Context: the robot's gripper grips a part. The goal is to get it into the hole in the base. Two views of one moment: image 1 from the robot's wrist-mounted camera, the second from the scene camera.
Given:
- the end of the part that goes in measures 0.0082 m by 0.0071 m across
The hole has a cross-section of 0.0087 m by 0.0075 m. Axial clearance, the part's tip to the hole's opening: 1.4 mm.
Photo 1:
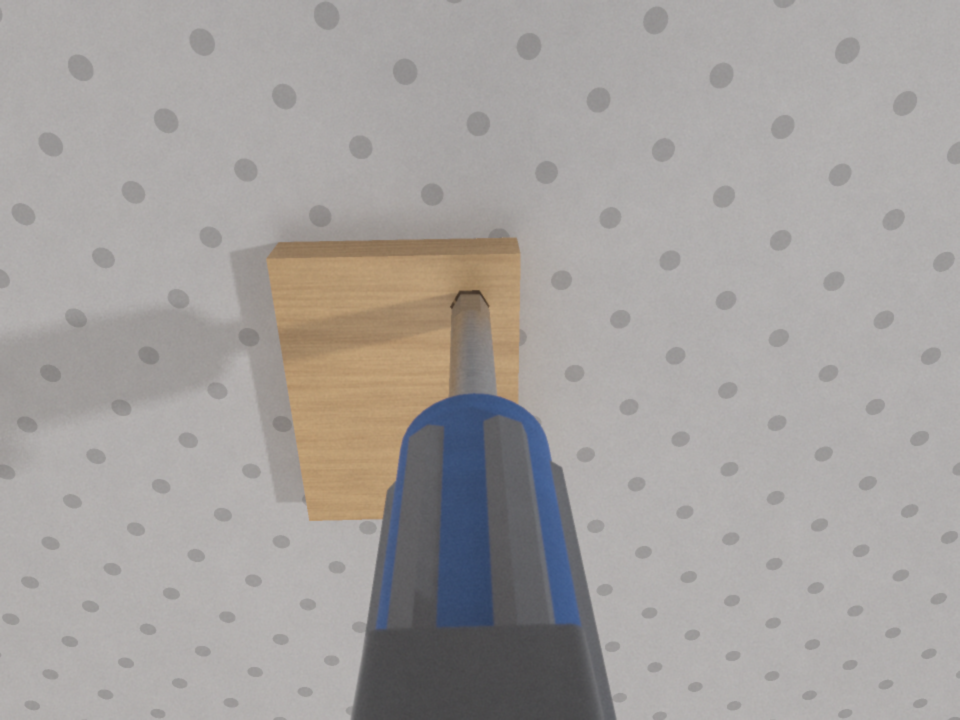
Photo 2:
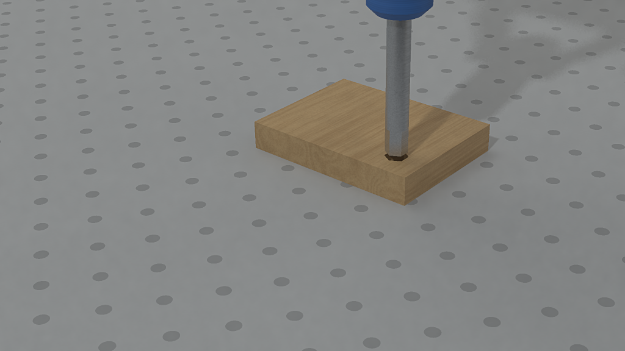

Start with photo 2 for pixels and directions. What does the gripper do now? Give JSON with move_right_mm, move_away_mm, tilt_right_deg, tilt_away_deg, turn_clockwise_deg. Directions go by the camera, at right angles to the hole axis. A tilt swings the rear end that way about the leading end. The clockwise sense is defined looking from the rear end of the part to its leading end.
{"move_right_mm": 0.1, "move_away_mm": 0.1, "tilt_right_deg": 0, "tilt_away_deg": 0, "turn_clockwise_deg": 0}
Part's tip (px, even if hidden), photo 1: x=470, y=308
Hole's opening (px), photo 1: x=469, y=306
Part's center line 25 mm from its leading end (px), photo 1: x=472, y=363
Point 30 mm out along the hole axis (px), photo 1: x=471, y=372
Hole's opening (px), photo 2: x=396, y=155
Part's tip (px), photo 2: x=396, y=152
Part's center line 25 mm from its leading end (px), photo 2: x=397, y=86
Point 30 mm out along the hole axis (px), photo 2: x=398, y=76
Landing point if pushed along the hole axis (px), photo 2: x=396, y=156
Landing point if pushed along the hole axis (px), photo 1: x=470, y=306
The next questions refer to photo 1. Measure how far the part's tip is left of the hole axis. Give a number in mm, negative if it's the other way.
-0.1
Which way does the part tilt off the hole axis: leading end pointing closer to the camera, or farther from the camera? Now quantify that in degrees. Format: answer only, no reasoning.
0°
